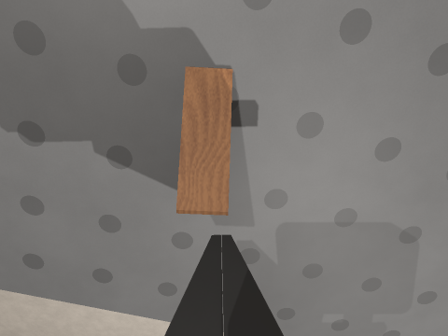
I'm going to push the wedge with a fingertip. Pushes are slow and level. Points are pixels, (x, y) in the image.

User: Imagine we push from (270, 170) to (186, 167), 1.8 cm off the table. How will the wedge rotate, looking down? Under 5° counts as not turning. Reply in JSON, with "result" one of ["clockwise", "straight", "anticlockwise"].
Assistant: {"result": "clockwise"}
